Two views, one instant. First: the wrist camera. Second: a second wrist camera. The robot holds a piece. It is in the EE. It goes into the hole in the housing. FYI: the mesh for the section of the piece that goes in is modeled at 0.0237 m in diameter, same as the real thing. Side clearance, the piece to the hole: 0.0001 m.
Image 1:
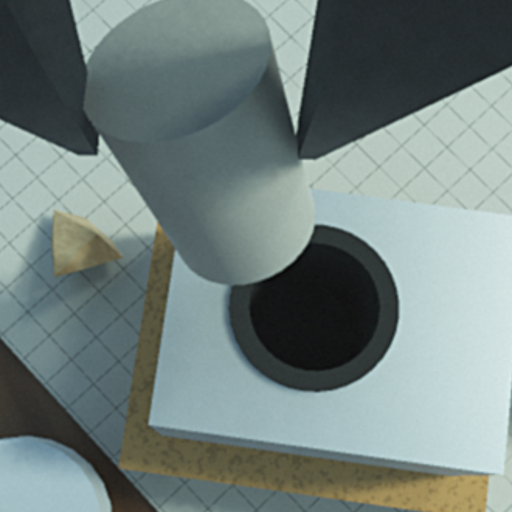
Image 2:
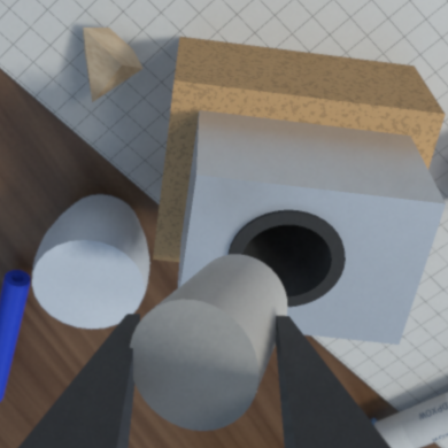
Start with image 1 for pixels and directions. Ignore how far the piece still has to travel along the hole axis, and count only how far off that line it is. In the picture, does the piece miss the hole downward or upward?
It misses upward in the picture.
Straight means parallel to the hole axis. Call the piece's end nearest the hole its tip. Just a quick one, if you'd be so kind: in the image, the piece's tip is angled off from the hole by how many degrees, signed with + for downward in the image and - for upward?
+19.6°
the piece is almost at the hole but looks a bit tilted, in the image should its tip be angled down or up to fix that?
its tip should be angled up.
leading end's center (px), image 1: (244, 223)
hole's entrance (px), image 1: (314, 306)
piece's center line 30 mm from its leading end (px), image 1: (184, 88)
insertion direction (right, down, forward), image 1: [0.00, 0.17, 0.99]
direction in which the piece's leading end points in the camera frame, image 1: [0.28, 0.48, 0.83]
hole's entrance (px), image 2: (286, 261)
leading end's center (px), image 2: (239, 302)
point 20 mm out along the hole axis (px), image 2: (293, 313)
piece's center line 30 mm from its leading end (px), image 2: (199, 355)
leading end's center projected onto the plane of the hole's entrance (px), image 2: (236, 236)
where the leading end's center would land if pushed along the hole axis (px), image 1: (240, 262)
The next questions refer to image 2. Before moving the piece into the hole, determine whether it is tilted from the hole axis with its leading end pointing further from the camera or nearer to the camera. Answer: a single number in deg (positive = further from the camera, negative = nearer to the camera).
22.0
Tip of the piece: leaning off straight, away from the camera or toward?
Away
